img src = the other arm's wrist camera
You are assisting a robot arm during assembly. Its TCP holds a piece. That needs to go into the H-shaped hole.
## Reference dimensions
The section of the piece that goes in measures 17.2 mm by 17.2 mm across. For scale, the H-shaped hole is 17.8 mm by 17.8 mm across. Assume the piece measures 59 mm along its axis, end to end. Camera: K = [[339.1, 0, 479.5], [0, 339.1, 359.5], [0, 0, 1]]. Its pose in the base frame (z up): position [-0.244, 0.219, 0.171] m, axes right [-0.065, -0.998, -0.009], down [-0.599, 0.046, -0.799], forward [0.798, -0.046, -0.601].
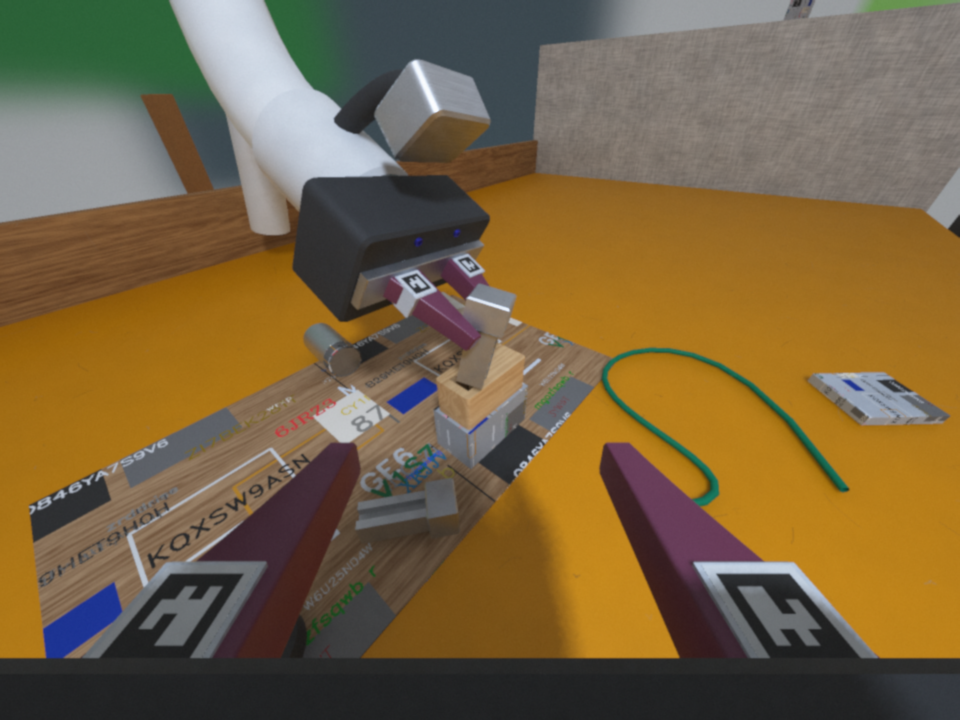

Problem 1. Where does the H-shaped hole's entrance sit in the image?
(467, 378)
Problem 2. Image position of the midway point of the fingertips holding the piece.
(490, 333)
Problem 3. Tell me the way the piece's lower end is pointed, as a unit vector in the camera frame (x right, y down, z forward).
[-0.21, 0.81, 0.55]
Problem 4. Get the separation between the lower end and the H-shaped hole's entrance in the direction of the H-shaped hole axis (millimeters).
5.0 mm
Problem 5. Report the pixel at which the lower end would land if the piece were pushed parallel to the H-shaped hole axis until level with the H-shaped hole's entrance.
(472, 383)
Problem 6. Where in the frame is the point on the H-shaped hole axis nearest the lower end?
(467, 372)
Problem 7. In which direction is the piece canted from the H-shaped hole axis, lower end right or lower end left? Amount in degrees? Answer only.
Left, 13°
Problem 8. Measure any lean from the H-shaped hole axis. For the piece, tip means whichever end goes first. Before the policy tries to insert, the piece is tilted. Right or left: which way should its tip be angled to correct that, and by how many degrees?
Right, 13 degrees
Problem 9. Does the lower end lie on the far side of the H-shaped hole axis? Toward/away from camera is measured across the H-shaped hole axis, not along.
No
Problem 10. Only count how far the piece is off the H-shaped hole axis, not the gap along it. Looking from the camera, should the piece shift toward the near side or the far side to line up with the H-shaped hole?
Far side
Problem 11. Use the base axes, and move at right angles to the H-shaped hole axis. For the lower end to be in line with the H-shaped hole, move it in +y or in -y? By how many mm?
+y, 2.9 mm
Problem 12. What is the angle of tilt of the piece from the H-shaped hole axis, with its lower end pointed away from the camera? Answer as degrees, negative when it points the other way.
-2
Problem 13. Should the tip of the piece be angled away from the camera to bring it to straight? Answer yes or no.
yes
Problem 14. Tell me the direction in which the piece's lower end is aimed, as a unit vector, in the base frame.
[-0.03, 0.22, -0.97]
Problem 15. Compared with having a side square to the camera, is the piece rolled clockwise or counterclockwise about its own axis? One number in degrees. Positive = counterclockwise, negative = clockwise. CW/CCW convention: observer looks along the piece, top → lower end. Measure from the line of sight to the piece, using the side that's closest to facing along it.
-7
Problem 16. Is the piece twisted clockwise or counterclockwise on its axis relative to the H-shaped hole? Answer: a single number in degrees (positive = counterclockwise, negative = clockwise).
+27
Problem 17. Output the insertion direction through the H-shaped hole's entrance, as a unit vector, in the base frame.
[0.00, 0.00, -1.00]
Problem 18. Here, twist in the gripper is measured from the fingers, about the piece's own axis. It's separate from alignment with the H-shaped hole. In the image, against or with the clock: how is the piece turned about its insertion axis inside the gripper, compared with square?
against the clock
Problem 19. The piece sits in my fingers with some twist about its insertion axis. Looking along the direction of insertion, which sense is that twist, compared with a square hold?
Counterclockwise
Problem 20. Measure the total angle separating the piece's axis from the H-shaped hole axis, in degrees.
13°
